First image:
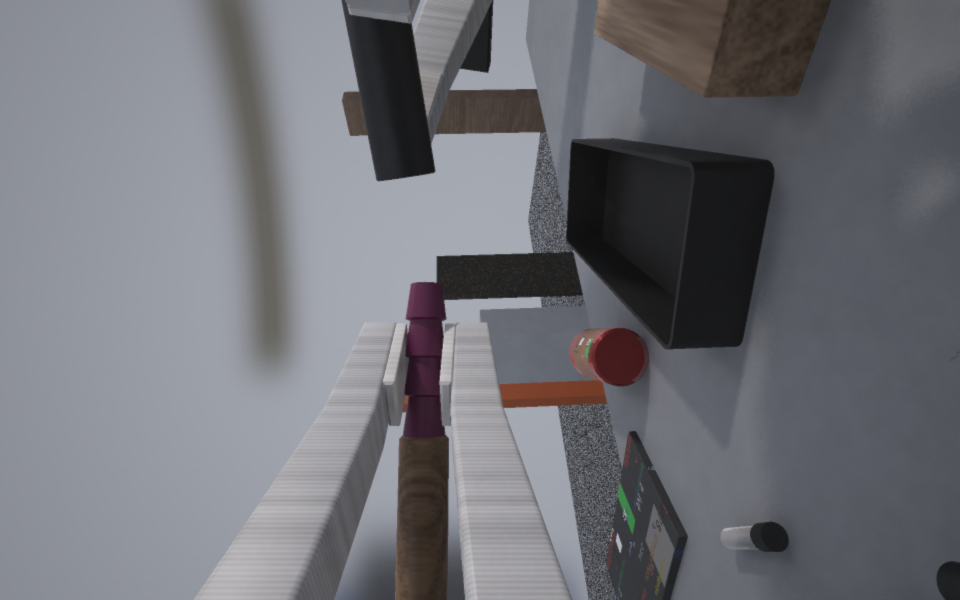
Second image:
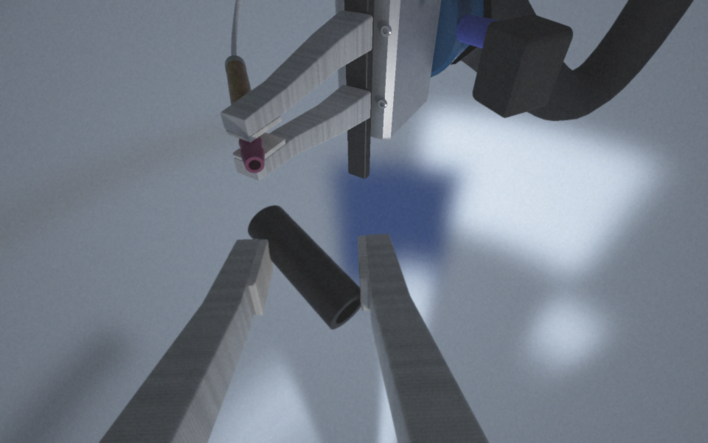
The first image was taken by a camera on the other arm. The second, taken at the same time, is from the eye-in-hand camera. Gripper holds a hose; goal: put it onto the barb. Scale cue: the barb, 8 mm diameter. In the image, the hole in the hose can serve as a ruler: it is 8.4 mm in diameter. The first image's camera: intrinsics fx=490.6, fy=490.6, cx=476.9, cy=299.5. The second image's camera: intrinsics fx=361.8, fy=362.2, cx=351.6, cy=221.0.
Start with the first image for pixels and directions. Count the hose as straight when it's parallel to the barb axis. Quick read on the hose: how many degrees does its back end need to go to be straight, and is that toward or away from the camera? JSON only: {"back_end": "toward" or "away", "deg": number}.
{"back_end": "away", "deg": 24}
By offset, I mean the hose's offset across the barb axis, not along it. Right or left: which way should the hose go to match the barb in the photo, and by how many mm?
Right, 4.5 mm
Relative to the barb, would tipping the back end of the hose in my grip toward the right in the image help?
Yes
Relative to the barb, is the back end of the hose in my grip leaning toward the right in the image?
No
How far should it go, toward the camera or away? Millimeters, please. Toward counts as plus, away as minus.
+0.8 mm
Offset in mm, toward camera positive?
-0.8 mm
